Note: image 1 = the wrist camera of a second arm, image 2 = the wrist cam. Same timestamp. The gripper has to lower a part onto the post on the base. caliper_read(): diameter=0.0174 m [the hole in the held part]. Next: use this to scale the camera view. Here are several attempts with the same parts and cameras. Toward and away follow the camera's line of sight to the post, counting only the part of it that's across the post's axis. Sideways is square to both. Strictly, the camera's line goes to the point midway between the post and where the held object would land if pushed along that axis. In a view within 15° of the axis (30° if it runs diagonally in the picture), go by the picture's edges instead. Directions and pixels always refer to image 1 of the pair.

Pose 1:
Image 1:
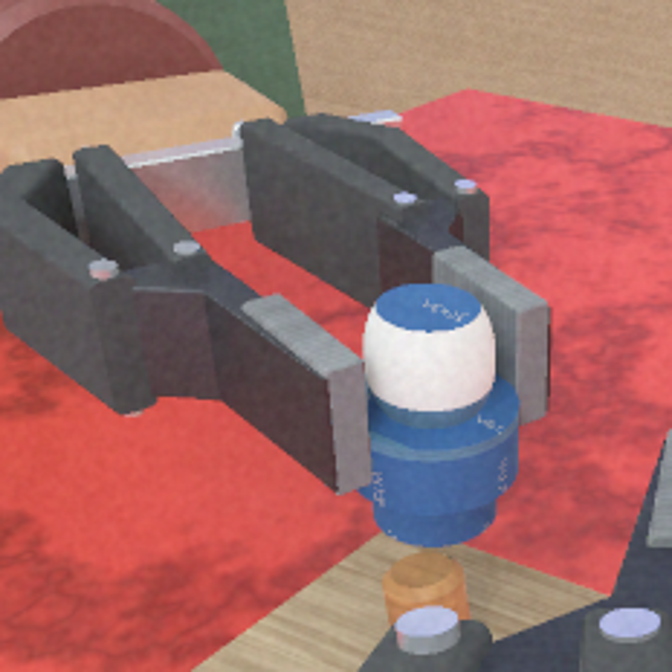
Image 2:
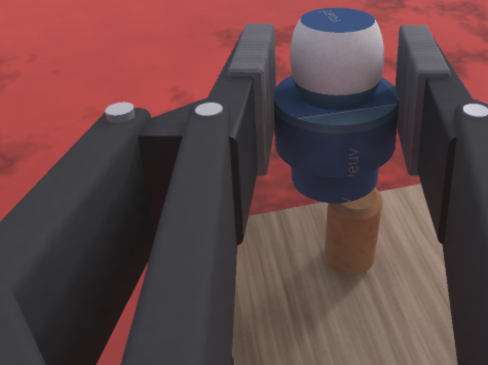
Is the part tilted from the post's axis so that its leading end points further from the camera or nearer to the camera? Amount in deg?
further, 5°
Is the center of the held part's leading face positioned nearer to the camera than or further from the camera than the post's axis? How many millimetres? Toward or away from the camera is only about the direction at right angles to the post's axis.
further, 6 mm
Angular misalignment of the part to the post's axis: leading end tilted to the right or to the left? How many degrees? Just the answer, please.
left, 5°

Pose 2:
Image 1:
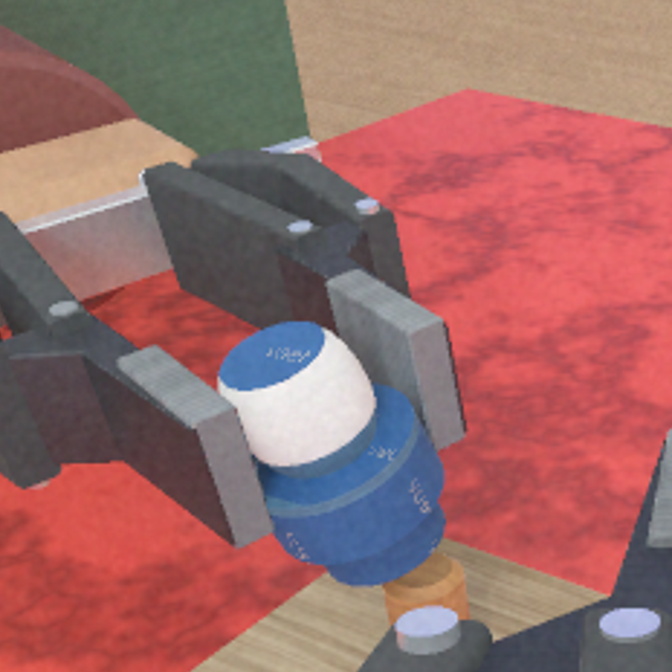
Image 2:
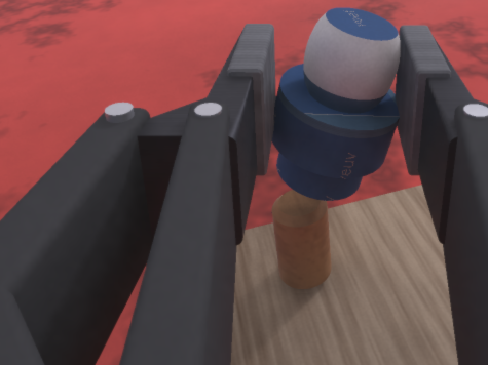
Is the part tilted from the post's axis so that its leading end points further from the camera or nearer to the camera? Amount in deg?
further, 6°
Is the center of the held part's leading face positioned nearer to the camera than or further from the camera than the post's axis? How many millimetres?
nearer, 3 mm
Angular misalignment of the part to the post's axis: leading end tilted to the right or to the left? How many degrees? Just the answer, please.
right, 15°
